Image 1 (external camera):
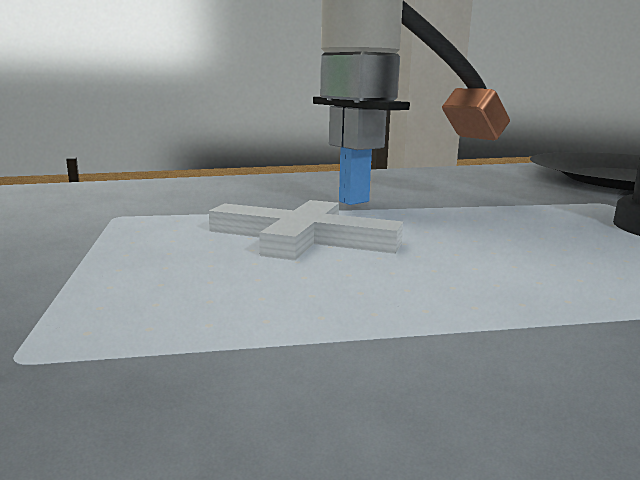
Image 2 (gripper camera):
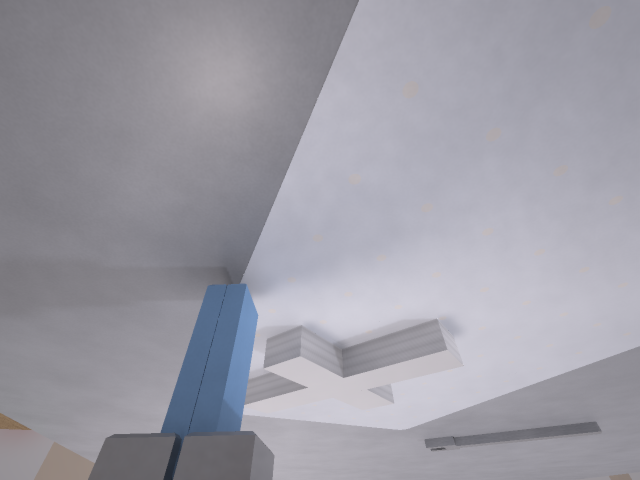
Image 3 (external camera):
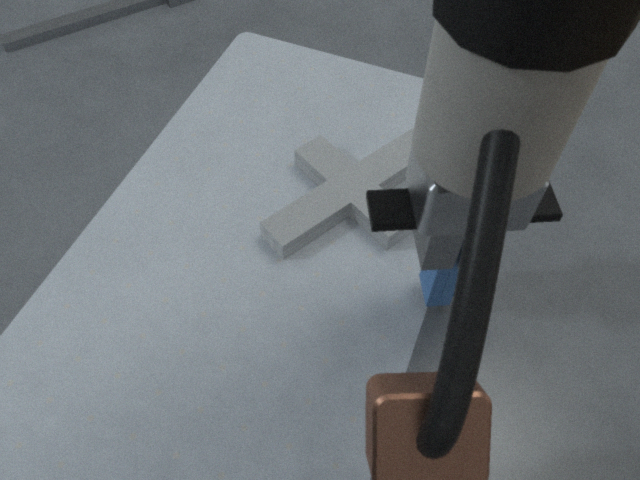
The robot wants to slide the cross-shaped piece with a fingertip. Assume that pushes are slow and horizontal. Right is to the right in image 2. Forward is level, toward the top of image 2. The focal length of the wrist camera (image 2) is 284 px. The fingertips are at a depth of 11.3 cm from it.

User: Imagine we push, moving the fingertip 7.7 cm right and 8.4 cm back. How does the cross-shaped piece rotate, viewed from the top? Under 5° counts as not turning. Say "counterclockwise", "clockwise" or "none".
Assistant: clockwise
